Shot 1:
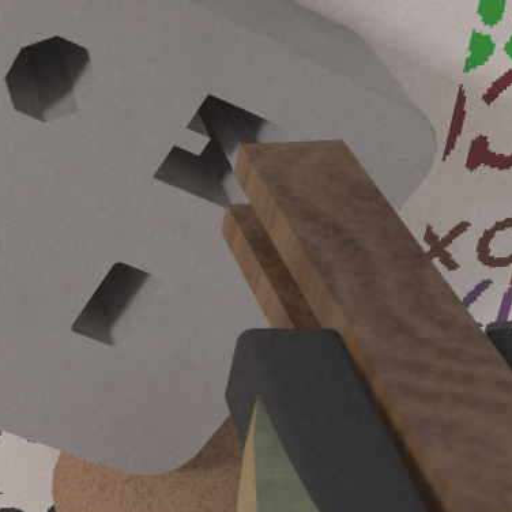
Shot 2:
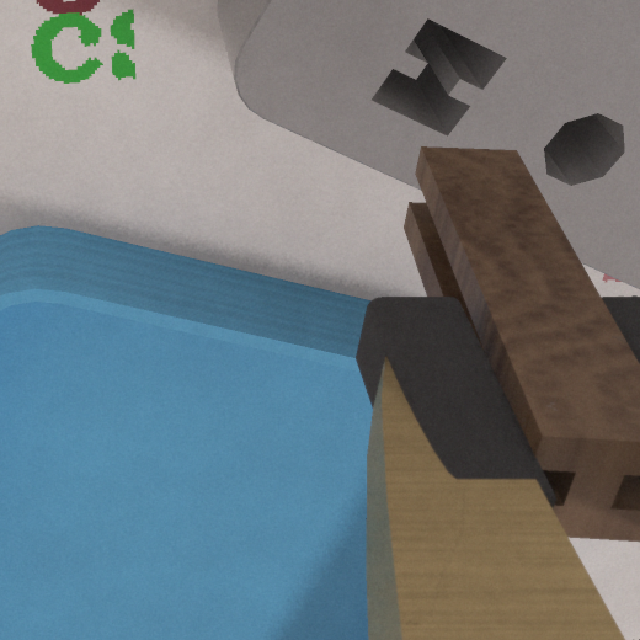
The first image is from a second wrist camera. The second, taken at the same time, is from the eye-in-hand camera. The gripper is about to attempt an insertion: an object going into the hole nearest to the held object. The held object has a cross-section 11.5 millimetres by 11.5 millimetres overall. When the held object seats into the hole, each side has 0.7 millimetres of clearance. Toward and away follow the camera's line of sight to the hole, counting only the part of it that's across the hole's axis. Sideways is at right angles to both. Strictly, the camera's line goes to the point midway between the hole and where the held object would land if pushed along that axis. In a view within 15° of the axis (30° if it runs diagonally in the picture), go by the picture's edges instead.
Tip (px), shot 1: [280, 186]
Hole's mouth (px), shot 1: [222, 154]
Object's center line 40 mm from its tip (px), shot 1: [431, 430]
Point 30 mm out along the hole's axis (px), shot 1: [288, 289]
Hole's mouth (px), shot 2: [438, 79]
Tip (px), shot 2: [458, 190]
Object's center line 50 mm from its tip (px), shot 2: [578, 456]
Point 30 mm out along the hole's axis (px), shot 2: [505, 190]
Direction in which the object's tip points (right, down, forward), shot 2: [0.09, -0.58, 0.81]
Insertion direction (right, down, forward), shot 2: [0.02, -0.61, 0.79]
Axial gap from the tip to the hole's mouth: 18.9 mm
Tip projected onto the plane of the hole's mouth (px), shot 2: [421, 121]
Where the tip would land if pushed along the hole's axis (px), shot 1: [238, 109]
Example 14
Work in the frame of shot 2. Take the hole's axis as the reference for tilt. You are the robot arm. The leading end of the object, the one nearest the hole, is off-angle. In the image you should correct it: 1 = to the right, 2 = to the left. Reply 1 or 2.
2
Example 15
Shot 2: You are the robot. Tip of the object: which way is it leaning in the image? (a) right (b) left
a
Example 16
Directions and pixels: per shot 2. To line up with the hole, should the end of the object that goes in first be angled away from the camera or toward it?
toward
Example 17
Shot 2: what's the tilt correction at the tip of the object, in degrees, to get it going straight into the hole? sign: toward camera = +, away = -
+3.6°
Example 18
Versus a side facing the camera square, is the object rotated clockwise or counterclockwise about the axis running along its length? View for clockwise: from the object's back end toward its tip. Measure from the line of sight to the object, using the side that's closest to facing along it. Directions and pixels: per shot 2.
Clockwise
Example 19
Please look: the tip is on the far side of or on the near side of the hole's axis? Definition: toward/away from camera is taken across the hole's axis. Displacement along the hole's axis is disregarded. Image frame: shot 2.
Far side
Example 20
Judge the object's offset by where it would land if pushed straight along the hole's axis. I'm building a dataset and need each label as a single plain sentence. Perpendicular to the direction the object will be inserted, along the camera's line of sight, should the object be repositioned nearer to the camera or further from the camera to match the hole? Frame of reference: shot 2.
It should be repositioned nearer to the camera.
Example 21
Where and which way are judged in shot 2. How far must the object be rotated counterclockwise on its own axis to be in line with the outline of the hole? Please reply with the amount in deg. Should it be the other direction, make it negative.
-24.7
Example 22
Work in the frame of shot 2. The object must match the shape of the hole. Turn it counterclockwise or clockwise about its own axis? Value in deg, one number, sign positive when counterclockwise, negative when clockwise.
-24.7
